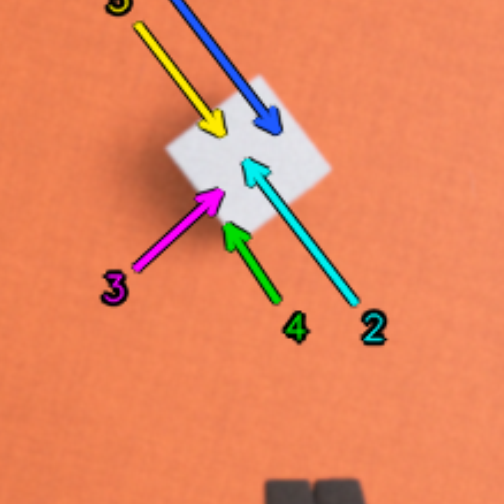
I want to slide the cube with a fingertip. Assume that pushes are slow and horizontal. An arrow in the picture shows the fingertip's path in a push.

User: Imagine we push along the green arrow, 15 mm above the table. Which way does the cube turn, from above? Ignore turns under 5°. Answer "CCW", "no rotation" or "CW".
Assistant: CW
